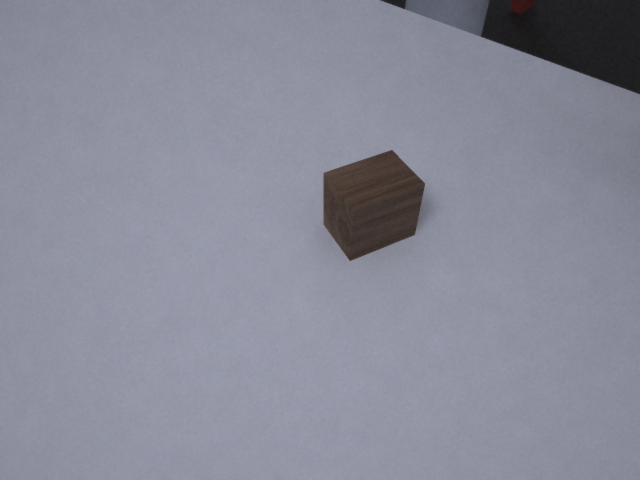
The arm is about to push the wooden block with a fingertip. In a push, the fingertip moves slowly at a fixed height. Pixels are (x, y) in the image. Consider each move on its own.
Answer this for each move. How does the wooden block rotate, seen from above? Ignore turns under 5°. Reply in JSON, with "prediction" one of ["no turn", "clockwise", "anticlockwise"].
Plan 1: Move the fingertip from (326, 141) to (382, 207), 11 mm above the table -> {"prediction": "clockwise"}
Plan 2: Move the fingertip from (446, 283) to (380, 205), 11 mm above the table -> {"prediction": "anticlockwise"}
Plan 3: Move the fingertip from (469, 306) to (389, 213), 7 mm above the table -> {"prediction": "anticlockwise"}
